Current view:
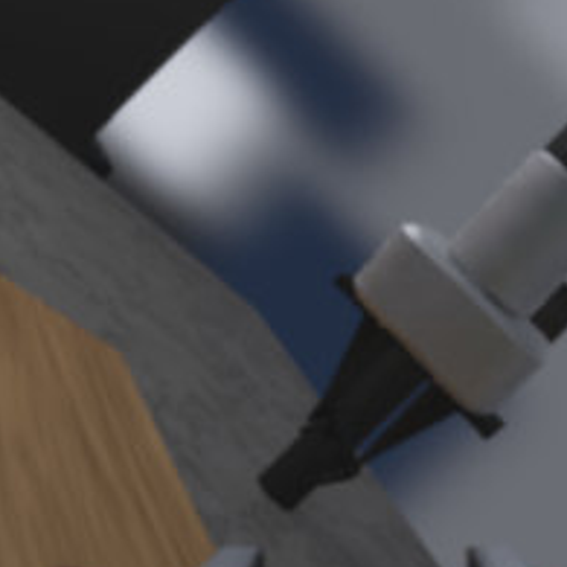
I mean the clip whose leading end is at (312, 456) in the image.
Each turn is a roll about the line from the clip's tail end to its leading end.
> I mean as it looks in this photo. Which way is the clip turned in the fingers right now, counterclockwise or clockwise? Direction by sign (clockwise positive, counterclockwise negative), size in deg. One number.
31
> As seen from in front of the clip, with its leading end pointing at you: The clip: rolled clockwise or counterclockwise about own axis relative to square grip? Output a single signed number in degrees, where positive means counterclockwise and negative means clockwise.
-31
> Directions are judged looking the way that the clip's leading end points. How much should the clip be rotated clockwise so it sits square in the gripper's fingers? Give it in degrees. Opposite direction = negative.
31
